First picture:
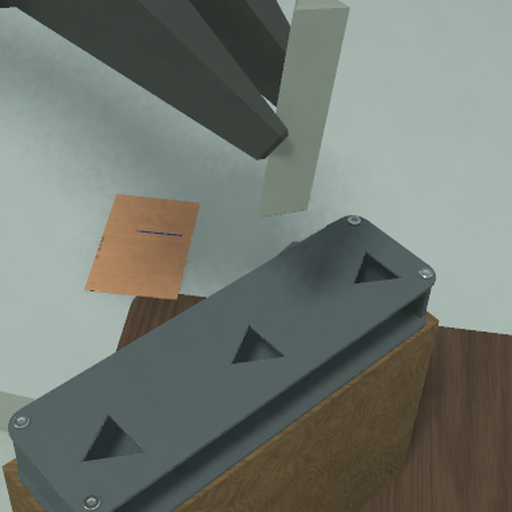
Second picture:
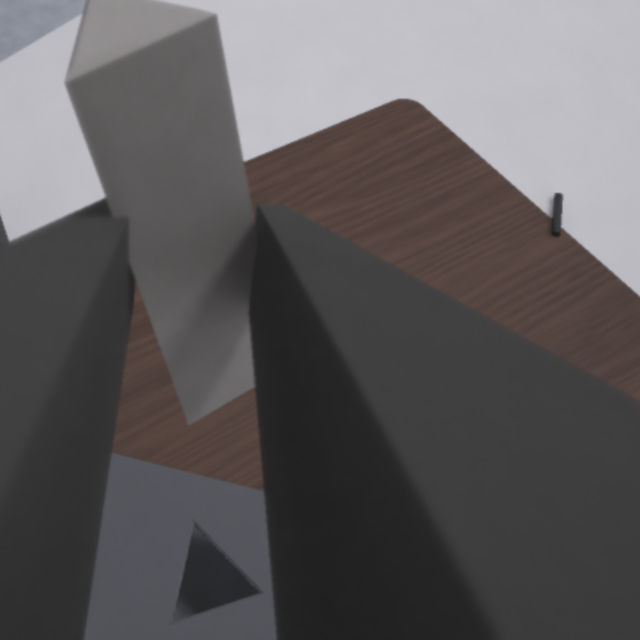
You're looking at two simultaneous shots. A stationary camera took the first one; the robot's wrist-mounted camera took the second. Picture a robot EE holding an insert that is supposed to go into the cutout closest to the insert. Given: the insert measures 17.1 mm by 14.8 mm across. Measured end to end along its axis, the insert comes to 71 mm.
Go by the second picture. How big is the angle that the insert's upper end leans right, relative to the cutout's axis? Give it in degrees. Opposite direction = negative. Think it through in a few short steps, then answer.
Tip at [221, 376]
50 mm back along its center line: [160, 159]
If it were straight, that would be at [214, 164]
The difference has a component of 53.4 px left
At about 8.35 px/mm, that's 53.4 / 8.35 = 6.4 mm
Its upper end leans asin(6.4 / 50) = 7° that way, so its tip points right
=> -7

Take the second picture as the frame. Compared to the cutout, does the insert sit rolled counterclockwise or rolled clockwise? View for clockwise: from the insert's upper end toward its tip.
counterclockwise

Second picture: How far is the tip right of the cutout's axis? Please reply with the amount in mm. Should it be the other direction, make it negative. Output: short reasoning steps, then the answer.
Tip at [221, 376], cutout at [208, 577]
Gap along the axis ≈ 76.5 mm
Pushed straight in, it lands at [227, 542]
Its miss has a component of 20.7 px right
Scale that way ≈ 4.41 px/mm
Offset = 20.7 / 4.41 = 4.7 mm
=> 4.7

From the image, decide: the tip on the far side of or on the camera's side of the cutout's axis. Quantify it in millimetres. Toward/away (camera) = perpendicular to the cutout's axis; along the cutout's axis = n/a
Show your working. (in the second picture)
The second picture: tip at [221, 376], cutout at [208, 577]
The first picture: tip at [275, 206], cutout at [255, 347]
Let g be the gap along the axis, d the offset away from the second picture's camera, and s the offset to the right in the second picture
s ≈ 4.7 mm
In the second picture it looks 27.4 mm out along the axis: 0.27 g + 0.96 d - 0.04 s = 27.4
In the first picture it looks 43.9 mm out along the axis: 0.65 g - 0.38 d - 0.66 s = 43.9
Solving: g = 76.5 mm, d = 7.2 mm
=> far side, 7.2 mm

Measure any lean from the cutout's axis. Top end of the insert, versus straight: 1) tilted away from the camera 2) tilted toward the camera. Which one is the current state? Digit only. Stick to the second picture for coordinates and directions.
1

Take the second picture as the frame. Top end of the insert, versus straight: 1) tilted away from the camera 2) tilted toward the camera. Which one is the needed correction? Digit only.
2
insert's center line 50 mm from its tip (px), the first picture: [302, 65]
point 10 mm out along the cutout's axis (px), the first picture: [256, 329]
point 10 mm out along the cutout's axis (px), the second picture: [207, 562]
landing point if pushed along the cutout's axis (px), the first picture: [264, 363]
